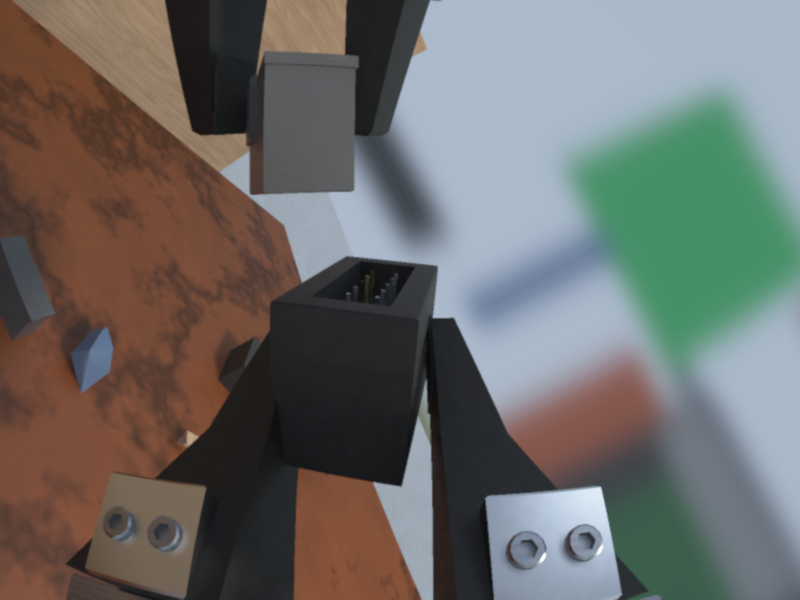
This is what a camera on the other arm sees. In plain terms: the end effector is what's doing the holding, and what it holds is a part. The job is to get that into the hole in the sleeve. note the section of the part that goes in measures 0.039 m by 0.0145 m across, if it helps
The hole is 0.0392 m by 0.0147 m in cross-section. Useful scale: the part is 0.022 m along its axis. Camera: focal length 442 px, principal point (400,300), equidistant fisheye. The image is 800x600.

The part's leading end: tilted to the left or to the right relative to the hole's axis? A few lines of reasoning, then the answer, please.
Leading end at (291,193)
20 mm back along its center line: (292,94)
If it were straight, that would be at (298,94)
The difference has a component of 7.1 px to the left
At about 5.0 px/mm, that's 7.1 / 5.0 = 1.4 mm
Its back end leans asin(1.4 / 20) = 4° that way, so its leading end points to the right
=> right

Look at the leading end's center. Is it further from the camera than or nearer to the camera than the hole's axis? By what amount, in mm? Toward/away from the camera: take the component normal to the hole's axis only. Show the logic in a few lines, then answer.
Leading end at (291,193), hole at (372,278)
Gap along the axis ≈ 17.9 mm
Pushed straight in, it lands at (288,281)
Its miss has a component of 5.9 px nearer to the camera
Scale that way ≈ 1.07 px/mm
Offset = 5.9 / 1.07 = 5.5 mm
=> nearer, 5.5 mm

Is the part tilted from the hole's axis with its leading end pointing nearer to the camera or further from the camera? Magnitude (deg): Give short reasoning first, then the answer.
If it were straight, the part would be seen about 88° from end-on
It's seen about 90° from end-on
Its back end leans 90 - 88 = 2° further from the camera, so its leading end points nearer to the camera
=> nearer, 2°

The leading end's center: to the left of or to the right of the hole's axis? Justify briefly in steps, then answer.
Leading end at (291,193), hole at (372,278)
Gap along the axis ≈ 17.9 mm
Pushed straight in, it lands at (288,281)
Its miss has a component of 84.5 px to the left
Scale that way ≈ 4.71 px/mm
Offset = 84.5 / 4.71 = 17.9 mm
=> left

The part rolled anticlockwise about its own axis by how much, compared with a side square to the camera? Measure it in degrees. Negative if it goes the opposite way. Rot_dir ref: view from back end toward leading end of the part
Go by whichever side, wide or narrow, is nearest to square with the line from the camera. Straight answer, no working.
+9

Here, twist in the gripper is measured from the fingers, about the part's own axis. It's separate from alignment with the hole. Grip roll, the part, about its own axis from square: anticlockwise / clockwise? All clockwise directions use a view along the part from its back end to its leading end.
anticlockwise

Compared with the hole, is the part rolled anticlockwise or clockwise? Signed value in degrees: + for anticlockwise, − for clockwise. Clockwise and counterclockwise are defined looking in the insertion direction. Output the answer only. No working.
+31
